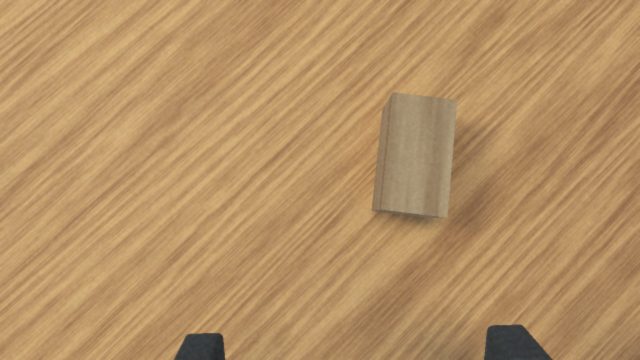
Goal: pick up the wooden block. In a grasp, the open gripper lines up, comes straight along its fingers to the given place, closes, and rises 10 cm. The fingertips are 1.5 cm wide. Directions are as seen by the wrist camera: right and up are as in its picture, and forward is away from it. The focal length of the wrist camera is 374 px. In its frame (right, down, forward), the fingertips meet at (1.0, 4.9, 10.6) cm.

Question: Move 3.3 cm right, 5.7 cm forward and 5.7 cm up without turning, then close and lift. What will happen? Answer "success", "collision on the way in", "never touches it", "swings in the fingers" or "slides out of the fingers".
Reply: success
